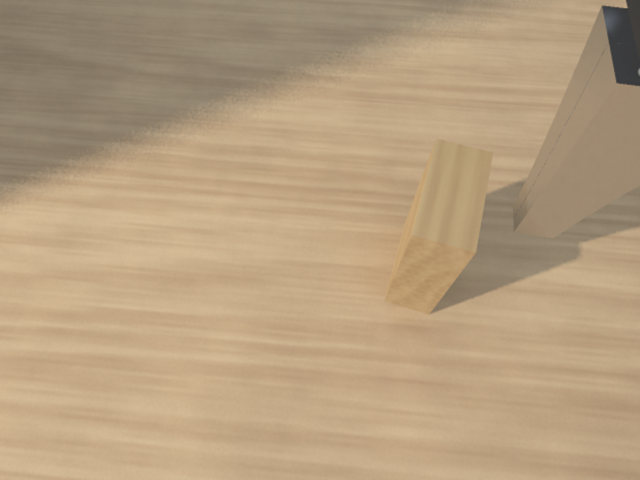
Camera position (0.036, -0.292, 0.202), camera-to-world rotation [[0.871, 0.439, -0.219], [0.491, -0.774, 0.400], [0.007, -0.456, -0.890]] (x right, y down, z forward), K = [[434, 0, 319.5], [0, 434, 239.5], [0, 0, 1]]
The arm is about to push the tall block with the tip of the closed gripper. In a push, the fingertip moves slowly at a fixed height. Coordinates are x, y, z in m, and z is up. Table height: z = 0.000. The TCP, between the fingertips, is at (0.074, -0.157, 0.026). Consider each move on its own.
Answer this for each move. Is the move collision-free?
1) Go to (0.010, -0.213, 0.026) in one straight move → No
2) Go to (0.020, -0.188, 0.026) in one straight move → No
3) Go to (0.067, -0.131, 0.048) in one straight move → Yes
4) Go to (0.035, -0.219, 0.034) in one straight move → No
